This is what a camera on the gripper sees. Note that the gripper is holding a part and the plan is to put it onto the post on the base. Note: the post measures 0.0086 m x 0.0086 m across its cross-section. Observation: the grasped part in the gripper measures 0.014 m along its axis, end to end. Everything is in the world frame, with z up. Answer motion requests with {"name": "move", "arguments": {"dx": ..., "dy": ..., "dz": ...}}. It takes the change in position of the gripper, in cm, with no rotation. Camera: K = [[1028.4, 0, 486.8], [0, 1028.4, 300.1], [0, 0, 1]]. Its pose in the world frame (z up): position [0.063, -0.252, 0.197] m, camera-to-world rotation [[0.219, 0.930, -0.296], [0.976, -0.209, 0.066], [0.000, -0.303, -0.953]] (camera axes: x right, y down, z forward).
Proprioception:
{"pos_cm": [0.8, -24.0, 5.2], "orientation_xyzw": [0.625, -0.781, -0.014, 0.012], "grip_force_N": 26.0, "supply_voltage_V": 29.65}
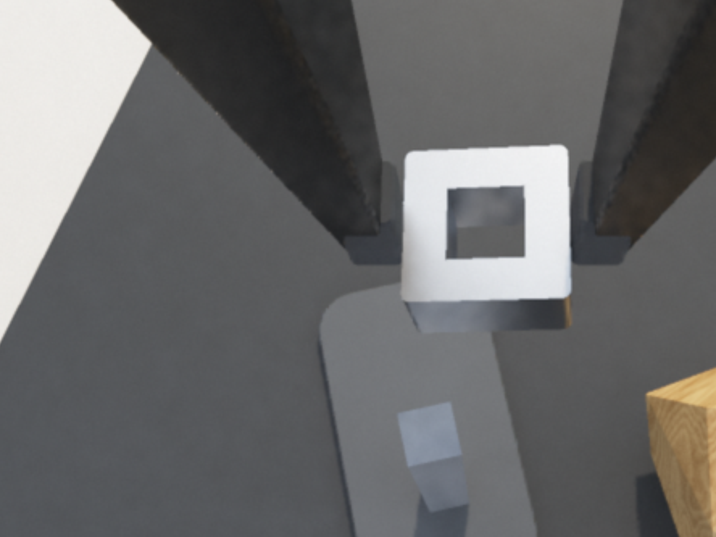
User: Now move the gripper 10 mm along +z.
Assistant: {"name": "move", "arguments": {"dx": 0.0, "dy": 0.0, "dz": 1.0}}
